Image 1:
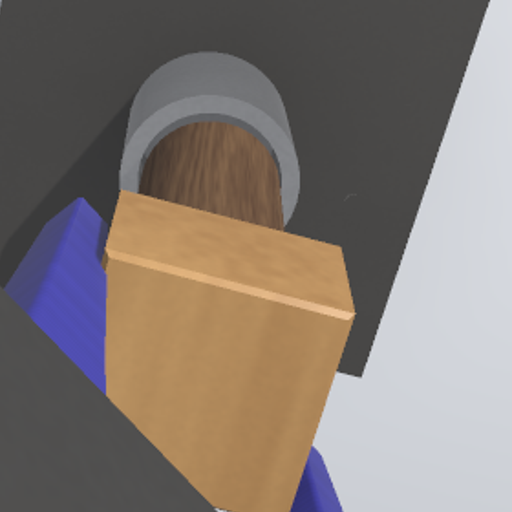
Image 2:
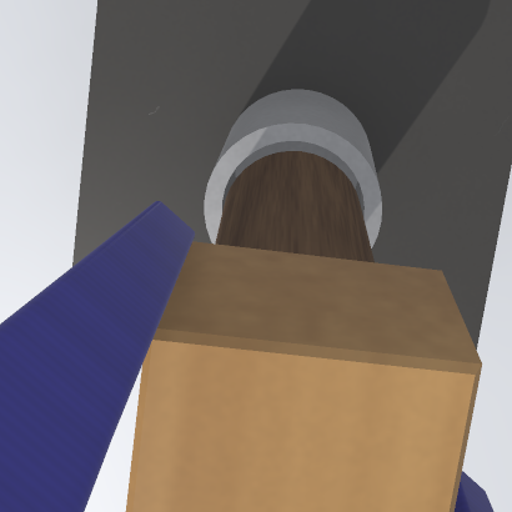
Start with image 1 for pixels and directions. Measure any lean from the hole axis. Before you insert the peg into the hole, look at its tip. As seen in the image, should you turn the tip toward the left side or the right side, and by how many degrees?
The left side, 2 degrees
